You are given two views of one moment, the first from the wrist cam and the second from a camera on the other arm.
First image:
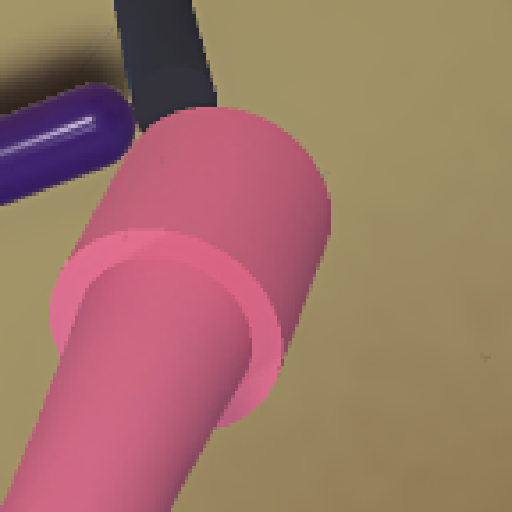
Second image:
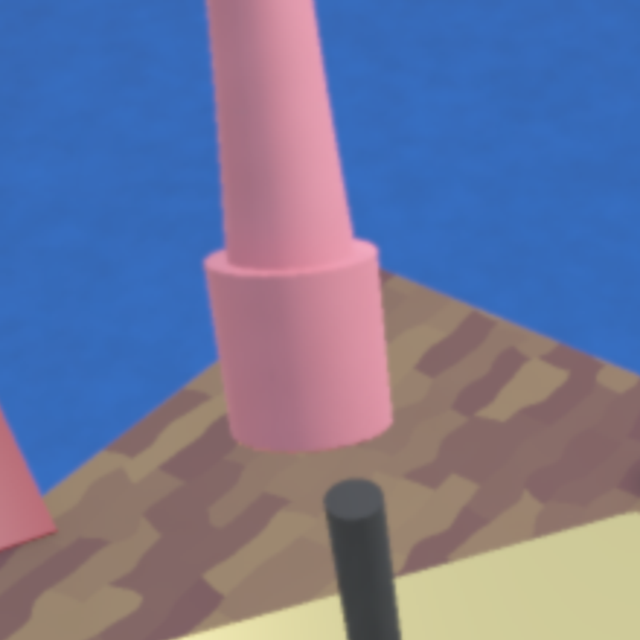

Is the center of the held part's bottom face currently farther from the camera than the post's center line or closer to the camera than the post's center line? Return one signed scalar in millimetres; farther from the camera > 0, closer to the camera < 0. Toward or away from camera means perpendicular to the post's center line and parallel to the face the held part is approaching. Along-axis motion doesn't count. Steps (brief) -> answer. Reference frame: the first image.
The first image: leading end at (223, 208), post at (175, 106)
The second image: leading end at (312, 427), post at (353, 498)
Let g be the gap along the axis, d the offset away from the first image's camera, and s the offset to the right in the first image
s ≈ 1.9 mm
In the first image it looks 8.3 mm out along the axis: 0.44 g + 0.9 d - 0.01 s = 8.3
In the second image it looks 8.0 mm out along the axis: 0.76 g - 0.01 d - 0.65 s = 8.0
Solving: g = 12.2 mm, d = 3.3 mm
Answer: 3.3
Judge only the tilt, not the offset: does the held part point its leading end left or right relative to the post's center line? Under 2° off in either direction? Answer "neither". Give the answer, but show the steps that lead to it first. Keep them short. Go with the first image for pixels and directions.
Leading end at (223, 208)
30 mm back along its center line: (115, 442)
If it were straight, that would be at (278, 434)
The difference has a component of 161.5 px left
At about 15.1 px/mm, that's 161.5 / 15.1 = 10.7 mm
Its back end leans asin(10.7 / 30) = 21° that way, so its leading end points right
Answer: Right
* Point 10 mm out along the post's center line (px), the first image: (188, 164)
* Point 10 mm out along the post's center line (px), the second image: (343, 428)
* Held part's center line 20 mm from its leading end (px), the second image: (288, 230)
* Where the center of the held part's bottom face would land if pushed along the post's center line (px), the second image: (326, 513)
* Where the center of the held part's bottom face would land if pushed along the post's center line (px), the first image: (205, 136)
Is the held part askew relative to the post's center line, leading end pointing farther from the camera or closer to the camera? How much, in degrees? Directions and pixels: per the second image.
21° closer
